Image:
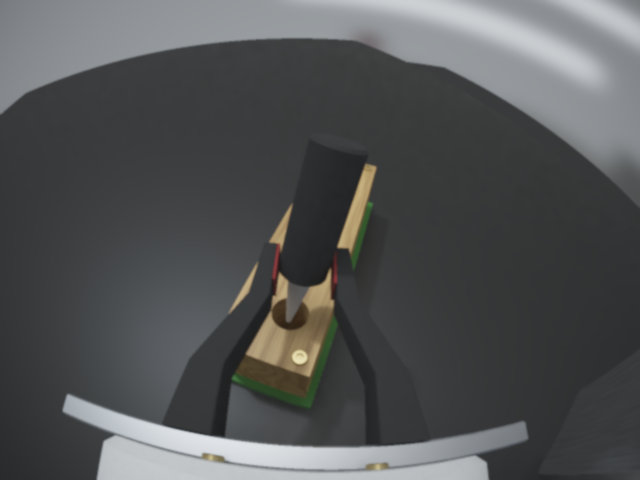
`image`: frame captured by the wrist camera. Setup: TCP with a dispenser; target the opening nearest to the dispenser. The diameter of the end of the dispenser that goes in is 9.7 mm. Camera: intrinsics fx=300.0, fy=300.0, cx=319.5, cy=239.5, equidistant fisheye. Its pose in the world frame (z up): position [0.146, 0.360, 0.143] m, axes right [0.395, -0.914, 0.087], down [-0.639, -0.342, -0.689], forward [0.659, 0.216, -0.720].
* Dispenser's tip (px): [288, 320]
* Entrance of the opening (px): [290, 313]
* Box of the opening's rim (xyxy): [271, 297, 309, 330]
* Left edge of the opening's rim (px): [271, 313]
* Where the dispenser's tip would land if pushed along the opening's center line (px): [288, 322]
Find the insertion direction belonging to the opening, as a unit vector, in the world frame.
[0.00, 0.00, -1.00]
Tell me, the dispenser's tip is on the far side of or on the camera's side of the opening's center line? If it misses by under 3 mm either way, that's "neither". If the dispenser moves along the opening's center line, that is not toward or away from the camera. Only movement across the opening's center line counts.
Camera's side
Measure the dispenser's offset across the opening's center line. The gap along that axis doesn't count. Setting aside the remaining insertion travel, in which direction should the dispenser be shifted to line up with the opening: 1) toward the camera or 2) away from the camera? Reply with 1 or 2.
2
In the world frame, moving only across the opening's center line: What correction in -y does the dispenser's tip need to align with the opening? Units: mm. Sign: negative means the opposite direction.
-1
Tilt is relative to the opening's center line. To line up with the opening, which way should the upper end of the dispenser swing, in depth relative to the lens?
Toward the lens
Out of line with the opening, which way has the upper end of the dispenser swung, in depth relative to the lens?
Away from the lens
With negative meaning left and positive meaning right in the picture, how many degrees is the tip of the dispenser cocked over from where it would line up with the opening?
-11°
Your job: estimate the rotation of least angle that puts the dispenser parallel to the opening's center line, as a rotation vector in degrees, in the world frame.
[-3, -19, 0]
